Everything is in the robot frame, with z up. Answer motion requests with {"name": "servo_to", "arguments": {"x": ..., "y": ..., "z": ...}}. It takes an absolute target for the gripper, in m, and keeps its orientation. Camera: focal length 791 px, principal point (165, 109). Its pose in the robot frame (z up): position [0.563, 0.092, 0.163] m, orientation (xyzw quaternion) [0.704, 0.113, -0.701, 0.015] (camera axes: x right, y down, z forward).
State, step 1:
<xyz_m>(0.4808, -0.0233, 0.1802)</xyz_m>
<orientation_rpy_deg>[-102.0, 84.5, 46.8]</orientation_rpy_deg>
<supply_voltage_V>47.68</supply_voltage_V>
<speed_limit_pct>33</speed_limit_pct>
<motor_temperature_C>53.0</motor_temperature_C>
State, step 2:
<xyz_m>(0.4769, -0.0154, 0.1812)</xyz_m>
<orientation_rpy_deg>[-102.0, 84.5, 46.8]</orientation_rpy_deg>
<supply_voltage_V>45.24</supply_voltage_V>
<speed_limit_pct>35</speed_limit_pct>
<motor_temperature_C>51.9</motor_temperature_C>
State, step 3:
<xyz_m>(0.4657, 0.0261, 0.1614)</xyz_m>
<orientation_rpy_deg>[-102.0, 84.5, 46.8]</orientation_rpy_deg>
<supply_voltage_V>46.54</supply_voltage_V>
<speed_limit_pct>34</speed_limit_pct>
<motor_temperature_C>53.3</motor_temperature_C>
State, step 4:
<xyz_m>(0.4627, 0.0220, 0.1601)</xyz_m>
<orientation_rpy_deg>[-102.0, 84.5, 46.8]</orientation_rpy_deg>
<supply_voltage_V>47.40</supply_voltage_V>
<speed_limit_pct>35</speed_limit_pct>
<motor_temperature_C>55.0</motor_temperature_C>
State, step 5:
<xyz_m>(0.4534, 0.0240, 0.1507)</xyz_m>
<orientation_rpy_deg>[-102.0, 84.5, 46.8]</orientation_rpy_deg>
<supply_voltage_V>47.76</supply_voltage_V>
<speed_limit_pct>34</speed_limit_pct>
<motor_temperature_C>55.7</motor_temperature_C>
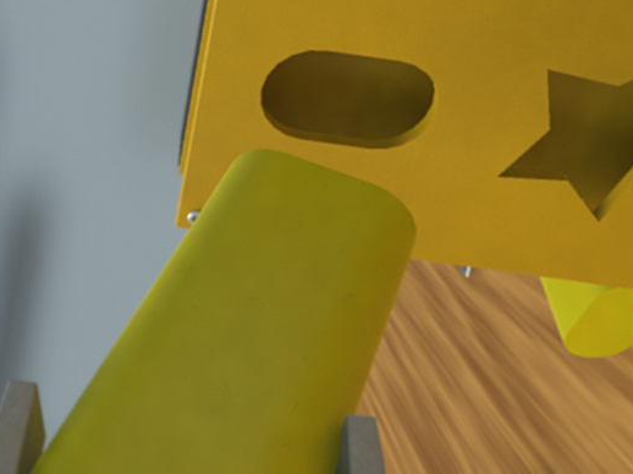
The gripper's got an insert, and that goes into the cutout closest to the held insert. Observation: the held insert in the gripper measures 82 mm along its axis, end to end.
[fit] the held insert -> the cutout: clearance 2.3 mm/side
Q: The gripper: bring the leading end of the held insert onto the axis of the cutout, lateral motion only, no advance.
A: {"name": "servo_to", "arguments": {"x": 0.4529, "y": 0.0229, "z": 0.1387}}
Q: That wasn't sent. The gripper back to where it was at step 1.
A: {"name": "servo_to", "arguments": {"x": 0.4808, "y": -0.0233, "z": 0.1802}}
